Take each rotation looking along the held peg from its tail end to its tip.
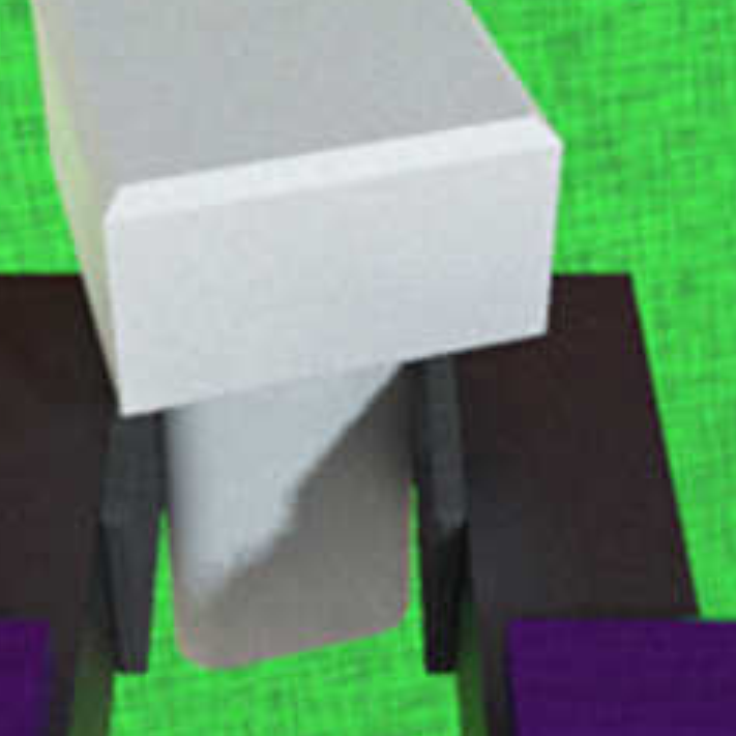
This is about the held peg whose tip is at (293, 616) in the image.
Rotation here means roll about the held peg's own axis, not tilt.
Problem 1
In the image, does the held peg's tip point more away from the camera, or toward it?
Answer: Away
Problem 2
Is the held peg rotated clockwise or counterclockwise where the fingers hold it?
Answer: Counterclockwise
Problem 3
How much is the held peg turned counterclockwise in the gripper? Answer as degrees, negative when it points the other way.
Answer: 16
